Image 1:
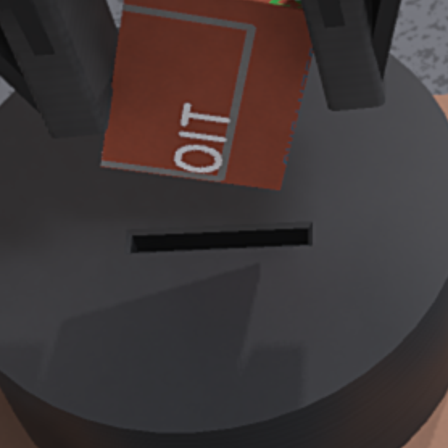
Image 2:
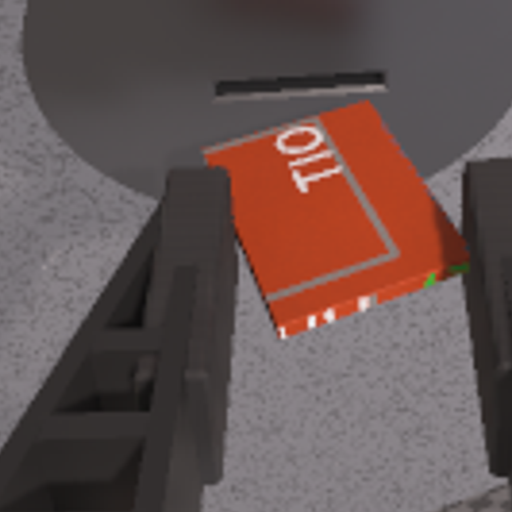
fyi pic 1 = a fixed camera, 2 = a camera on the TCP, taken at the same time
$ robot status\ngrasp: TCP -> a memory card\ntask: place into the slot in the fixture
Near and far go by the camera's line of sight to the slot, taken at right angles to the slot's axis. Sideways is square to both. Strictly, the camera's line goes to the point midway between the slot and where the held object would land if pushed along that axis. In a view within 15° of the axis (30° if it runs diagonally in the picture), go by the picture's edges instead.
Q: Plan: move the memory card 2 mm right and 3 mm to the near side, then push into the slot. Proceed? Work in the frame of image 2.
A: Not yet. That move goes the wrong way. Swing the memory card's back end 16.7 degrees left and 10.7 degrees to the far side, pivoting on its leading end. Move the memory card 2 mm right and 3 mm to the far side. Then push it straight in.
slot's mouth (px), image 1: (219, 237)
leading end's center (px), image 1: (192, 174)
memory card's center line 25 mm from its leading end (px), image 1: (218, 34)
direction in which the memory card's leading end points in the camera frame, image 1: [-0.30, 0.69, 0.66]
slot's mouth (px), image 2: (299, 86)
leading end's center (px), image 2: (287, 129)
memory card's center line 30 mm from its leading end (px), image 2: (373, 285)
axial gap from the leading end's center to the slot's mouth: 11 mm
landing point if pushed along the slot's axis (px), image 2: (284, 71)
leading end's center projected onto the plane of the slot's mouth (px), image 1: (205, 218)

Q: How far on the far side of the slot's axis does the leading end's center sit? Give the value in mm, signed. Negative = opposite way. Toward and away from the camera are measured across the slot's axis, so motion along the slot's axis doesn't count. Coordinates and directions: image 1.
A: 4

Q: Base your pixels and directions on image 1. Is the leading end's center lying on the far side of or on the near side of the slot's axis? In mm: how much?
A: far side, 4 mm
